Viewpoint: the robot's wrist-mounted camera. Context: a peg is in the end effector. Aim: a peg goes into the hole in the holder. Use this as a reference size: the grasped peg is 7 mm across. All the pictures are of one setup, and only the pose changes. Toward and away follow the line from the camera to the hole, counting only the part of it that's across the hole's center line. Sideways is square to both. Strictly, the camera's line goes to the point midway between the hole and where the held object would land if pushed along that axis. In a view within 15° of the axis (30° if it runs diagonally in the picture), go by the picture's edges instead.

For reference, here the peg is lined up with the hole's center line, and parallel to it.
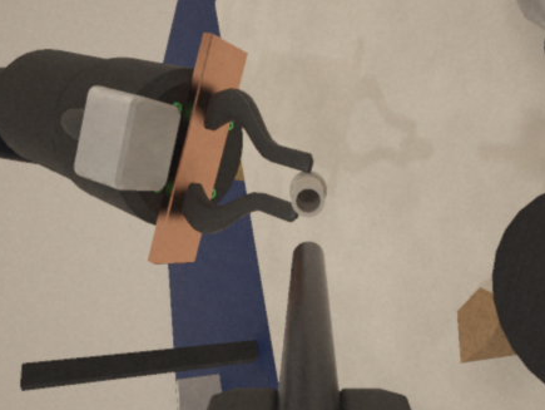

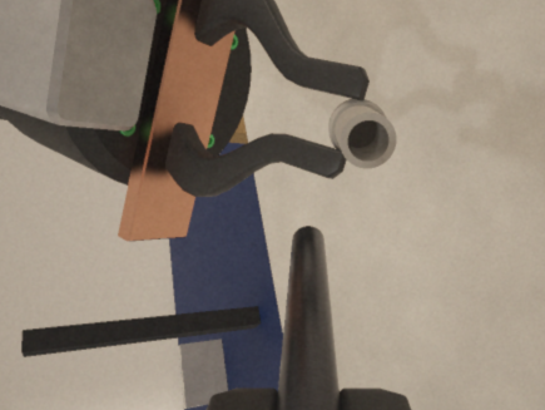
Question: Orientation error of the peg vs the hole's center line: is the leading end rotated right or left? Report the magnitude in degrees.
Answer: 0.0 degrees

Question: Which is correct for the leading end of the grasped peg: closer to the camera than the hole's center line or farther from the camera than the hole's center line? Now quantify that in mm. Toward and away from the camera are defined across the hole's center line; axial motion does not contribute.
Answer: Farther, 17.2 mm

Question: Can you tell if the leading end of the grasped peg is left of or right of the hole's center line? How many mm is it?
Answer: Left, 17.3 mm

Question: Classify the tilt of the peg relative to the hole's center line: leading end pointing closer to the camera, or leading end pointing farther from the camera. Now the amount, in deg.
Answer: 0.0 degrees
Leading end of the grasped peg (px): (308, 241)

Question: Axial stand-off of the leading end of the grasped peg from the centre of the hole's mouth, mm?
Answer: Can't tell exactly from nearly end-on: roughly 0 to 8 mm. A side view would help.

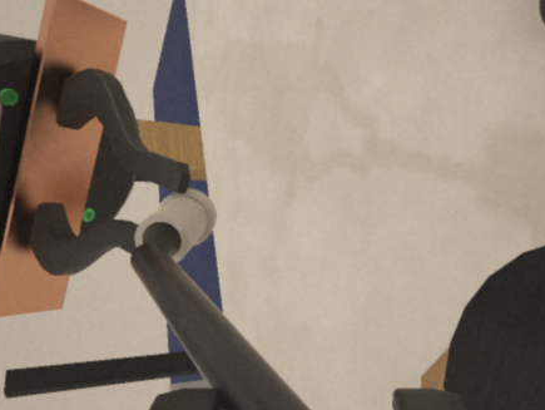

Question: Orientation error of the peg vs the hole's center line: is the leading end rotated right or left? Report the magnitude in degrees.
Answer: Left, 32.4 degrees

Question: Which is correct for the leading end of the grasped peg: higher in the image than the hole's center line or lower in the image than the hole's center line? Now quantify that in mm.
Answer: Lower, 1.4 mm

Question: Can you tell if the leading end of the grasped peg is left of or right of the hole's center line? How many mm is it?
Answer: Left, 0.3 mm

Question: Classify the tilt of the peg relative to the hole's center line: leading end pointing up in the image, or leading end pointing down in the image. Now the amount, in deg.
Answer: Up, 2.4 degrees
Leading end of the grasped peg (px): (148, 258)
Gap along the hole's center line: 8.0 mm

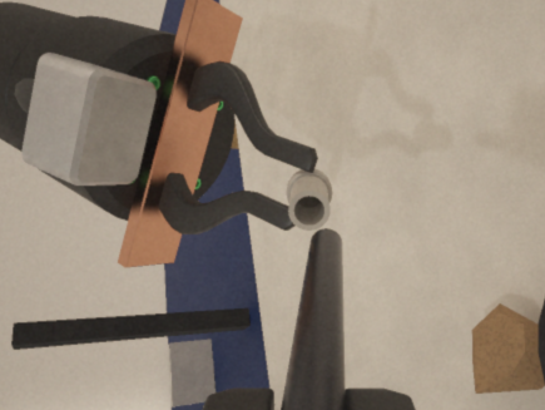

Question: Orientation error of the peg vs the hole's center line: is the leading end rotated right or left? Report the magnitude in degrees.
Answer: Right, 3.6 degrees

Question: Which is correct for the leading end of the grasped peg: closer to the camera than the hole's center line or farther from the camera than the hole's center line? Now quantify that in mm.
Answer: Closer, 1.4 mm

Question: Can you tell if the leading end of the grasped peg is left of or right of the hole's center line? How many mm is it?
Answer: Right, 3.7 mm

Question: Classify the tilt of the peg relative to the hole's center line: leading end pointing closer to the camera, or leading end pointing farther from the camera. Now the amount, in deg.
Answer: Farther, 0.5 degrees
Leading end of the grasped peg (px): (326, 243)
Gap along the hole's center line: 29.7 mm

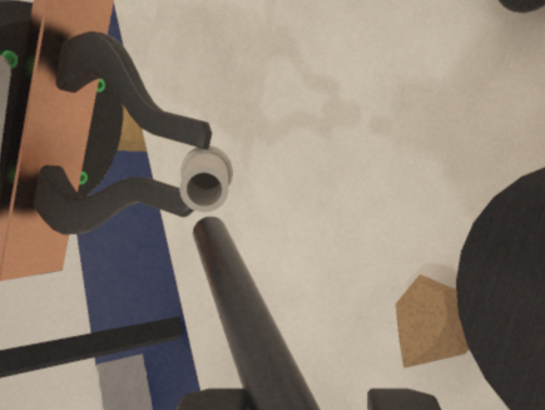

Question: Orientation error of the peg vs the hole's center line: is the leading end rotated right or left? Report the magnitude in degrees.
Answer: Left, 10.8 degrees

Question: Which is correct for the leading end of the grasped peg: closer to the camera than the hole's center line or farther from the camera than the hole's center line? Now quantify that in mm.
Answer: Farther, 3.6 mm

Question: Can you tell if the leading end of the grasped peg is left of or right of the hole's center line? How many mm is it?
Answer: Right, 2.2 mm

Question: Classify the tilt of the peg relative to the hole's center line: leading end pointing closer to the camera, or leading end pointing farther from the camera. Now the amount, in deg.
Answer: Closer, 2.4 degrees
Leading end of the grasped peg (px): (209, 231)

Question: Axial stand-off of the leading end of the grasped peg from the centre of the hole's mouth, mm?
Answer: Can't tell exactly from nearly end-on: roughly 14 to 26 mm. A side view would help.

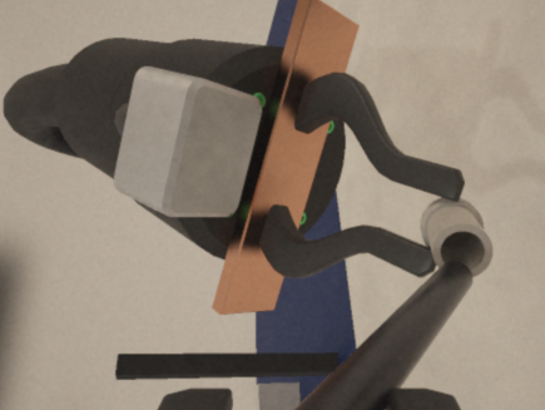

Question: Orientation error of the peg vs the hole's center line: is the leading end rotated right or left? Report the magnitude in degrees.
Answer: Right, 16.9 degrees

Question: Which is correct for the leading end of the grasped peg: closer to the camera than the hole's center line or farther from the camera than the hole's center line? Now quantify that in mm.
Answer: Farther, 4.2 mm

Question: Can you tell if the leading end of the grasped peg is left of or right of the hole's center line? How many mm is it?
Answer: Left, 3.2 mm

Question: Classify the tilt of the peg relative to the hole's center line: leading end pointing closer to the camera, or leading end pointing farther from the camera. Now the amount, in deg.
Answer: Farther, 9.7 degrees
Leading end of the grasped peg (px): (455, 277)
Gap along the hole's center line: 1.3 mm

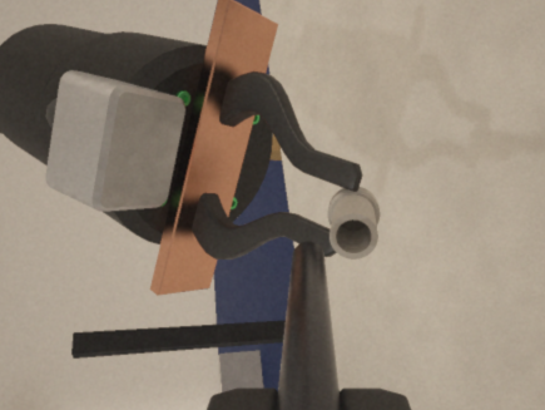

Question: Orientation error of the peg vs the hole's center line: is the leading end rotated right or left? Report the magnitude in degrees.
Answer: Left, 5.2 degrees

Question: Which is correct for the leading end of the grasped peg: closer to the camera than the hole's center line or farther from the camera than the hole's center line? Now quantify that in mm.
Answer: Farther, 1.5 mm

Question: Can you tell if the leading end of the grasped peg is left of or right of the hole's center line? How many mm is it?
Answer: Left, 9.6 mm

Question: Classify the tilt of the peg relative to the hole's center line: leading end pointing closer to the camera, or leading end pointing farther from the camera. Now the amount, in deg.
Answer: Farther, 3.4 degrees
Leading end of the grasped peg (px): (308, 256)
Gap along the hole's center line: 12.8 mm

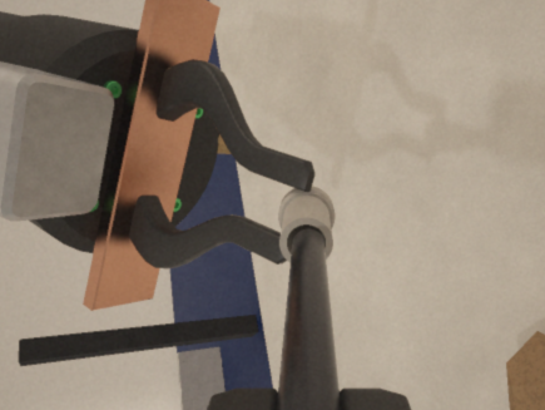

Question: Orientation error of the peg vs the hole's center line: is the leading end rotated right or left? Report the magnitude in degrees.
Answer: 0.0 degrees

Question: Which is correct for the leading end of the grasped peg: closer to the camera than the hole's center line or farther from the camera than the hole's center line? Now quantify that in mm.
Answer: Closer, 0.2 mm

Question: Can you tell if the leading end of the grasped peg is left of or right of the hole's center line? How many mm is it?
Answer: Right, 0.4 mm

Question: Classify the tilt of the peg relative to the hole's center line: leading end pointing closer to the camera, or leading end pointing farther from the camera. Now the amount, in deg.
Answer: Farther, 0.3 degrees
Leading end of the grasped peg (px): (308, 244)
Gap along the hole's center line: 1.0 mm
